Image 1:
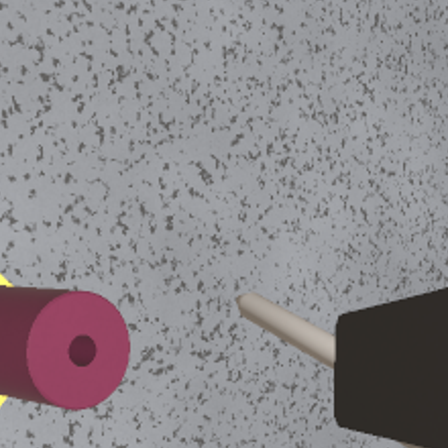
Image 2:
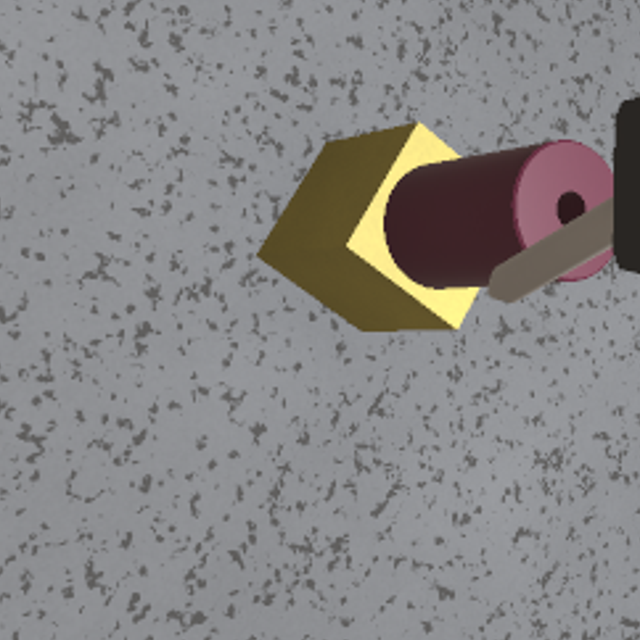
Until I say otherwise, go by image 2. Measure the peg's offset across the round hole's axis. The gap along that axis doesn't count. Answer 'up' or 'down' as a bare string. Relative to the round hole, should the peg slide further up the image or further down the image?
up
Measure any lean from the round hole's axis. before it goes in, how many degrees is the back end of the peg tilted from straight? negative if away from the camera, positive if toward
-3°
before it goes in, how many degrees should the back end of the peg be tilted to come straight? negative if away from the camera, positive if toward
+3°
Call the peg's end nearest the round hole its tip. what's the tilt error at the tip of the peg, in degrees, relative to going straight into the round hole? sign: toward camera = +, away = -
+3°
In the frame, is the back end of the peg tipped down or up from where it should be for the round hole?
up
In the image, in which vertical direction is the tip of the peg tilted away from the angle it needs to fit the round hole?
Down
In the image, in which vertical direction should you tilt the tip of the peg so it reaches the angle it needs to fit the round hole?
Up
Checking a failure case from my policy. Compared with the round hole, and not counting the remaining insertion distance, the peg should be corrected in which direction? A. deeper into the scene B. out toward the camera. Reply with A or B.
A
